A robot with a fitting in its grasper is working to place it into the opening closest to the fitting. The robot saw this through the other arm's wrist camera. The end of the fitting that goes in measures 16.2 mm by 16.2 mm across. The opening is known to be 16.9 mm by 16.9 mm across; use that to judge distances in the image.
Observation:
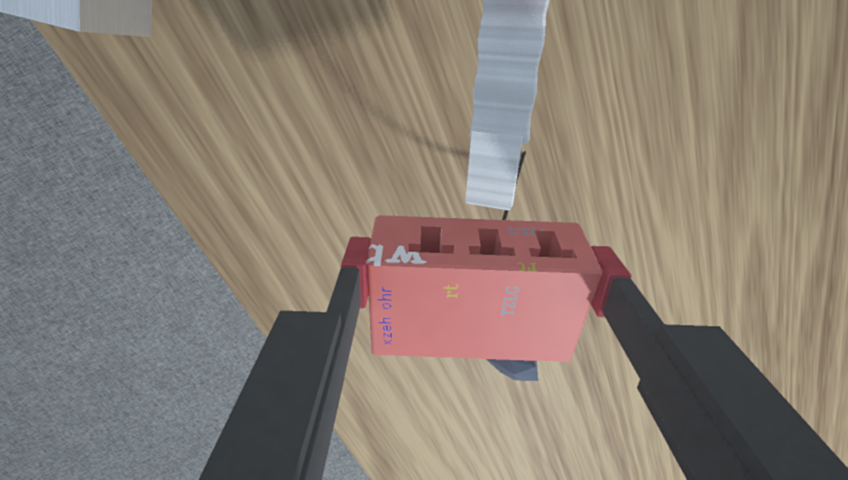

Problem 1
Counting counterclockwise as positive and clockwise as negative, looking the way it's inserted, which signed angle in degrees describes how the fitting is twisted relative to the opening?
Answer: -19°
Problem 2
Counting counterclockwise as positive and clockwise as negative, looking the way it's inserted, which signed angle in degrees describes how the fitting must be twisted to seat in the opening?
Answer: 19°
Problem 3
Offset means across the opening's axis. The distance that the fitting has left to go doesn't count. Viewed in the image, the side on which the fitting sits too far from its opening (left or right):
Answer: Left
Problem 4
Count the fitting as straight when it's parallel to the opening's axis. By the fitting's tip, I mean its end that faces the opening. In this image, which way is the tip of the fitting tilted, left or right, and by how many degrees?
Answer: Right, 2 degrees
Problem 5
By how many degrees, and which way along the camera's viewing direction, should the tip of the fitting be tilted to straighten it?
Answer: 9° away from the camera
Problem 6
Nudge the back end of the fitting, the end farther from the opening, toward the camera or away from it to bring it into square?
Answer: Toward the camera
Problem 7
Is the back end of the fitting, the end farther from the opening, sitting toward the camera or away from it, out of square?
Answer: Away from it
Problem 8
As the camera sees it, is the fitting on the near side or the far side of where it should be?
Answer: the far side
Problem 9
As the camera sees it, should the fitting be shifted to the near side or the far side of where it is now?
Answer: the near side
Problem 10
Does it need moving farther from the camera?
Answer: No.
